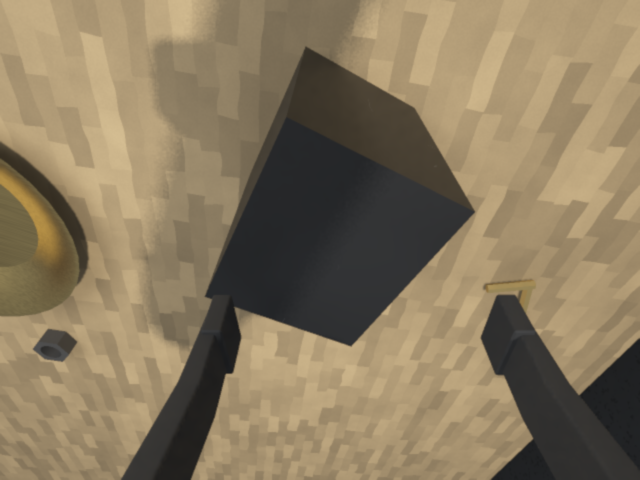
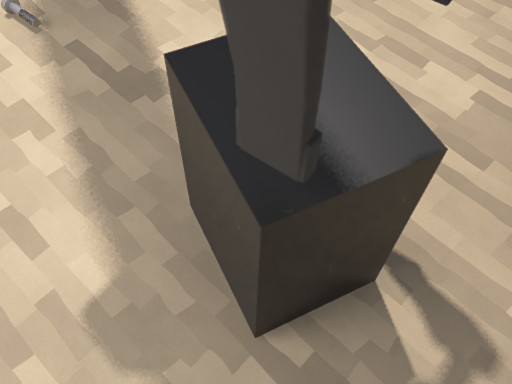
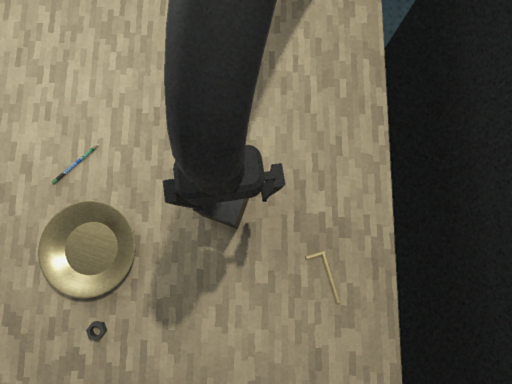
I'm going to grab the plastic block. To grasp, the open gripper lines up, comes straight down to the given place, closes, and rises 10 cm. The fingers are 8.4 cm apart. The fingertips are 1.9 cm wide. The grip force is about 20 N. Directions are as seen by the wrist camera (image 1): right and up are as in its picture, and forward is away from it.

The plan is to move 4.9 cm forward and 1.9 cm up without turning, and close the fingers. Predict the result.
A finger hits the plastic block on the way in.

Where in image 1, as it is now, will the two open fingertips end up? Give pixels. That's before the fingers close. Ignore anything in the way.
(260, 254) and (439, 253)

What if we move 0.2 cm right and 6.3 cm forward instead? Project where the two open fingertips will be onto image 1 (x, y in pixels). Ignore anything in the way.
(269, 291) and (435, 290)

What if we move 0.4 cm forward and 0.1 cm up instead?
(239, 311) and (482, 310)
